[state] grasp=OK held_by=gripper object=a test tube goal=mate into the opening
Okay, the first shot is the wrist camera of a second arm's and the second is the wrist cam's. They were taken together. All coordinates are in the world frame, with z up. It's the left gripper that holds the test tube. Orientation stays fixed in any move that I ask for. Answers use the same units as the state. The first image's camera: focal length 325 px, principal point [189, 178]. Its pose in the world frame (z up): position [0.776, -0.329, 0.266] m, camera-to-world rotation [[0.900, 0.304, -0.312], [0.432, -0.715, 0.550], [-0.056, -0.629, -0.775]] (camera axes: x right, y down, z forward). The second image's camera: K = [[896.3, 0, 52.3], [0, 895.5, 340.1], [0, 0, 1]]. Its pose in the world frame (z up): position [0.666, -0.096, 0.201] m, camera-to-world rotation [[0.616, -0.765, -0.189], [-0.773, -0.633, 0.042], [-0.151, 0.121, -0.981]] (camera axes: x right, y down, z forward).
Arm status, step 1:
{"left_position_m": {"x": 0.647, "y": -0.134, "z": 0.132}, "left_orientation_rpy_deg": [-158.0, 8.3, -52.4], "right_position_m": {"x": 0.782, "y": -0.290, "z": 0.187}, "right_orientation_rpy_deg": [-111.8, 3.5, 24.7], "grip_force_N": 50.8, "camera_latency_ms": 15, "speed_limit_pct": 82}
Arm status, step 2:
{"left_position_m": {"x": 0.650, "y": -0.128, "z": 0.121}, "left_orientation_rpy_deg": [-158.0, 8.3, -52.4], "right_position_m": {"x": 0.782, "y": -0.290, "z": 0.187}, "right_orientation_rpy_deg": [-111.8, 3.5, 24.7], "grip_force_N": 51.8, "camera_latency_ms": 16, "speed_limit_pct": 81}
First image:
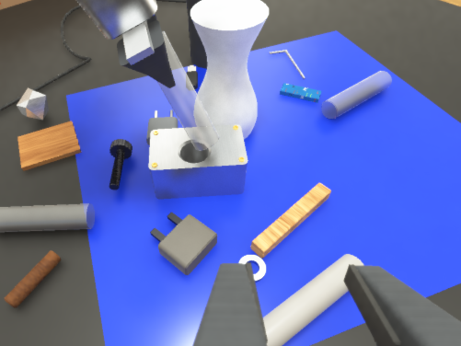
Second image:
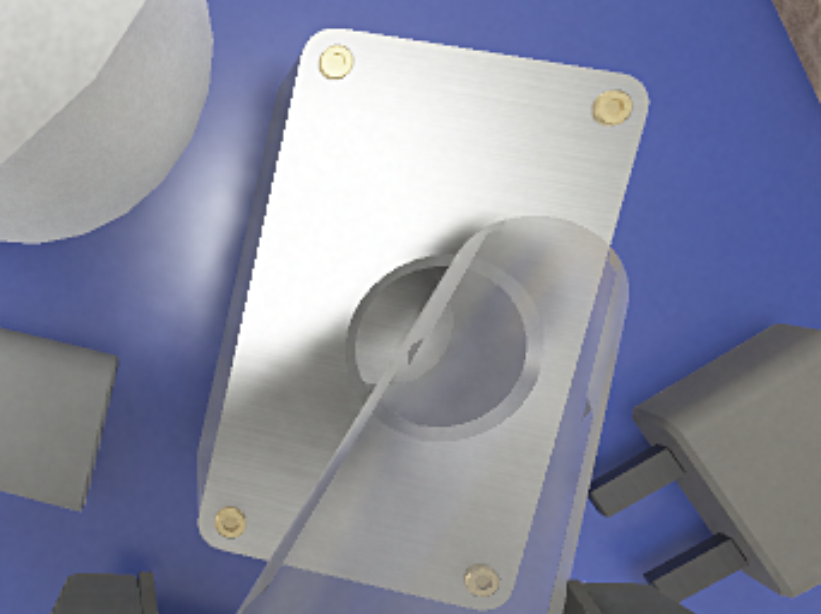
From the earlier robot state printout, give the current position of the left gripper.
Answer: {"x": 0.650, "y": -0.128, "z": 0.121}
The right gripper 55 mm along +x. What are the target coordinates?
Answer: {"x": 0.837, "y": -0.290, "z": 0.187}
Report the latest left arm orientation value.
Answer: [-158.0, 8.3, -52.4]
